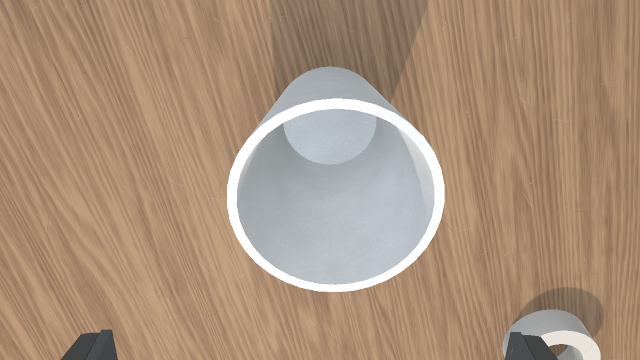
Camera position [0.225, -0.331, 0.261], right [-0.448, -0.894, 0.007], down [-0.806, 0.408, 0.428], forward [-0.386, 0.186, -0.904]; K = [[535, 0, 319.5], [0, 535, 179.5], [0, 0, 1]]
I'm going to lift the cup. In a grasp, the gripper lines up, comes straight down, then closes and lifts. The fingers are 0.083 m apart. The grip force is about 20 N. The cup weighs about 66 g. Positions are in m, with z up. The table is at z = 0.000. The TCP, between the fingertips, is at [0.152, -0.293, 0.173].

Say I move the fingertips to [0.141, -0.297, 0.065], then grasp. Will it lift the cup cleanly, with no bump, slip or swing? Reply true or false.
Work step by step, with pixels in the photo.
Open fingertips: [231, 171] and [437, 173]
Their height above the table: 0.065 m
Way in: clear.
The fingers overlap it by 0.027 m from their tips.
Width at the pads: 0.077 m
Once gripped, the pads press on it head-on.
Weight: about 66 g
Center of mass: [331, 151], 0.002 m horizontally from the middle of where it's gripped
The pads can hold that.
Answer: true
